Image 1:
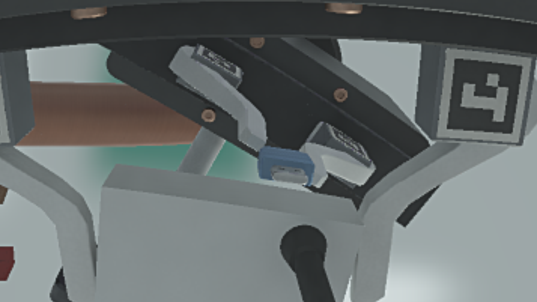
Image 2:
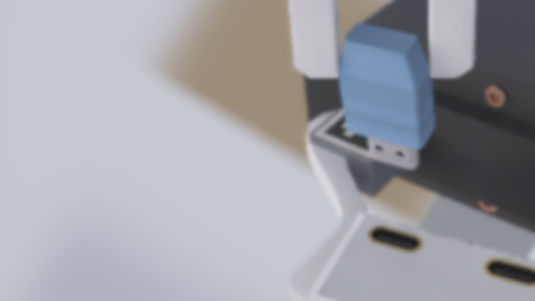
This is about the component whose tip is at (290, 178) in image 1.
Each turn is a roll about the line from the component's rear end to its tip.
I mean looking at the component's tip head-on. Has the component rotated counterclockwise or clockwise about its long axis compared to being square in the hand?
Counterclockwise
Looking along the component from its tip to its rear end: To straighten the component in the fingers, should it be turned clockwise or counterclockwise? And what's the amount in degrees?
Clockwise, 24°
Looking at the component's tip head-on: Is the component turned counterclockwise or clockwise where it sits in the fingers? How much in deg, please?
Counterclockwise, 24°
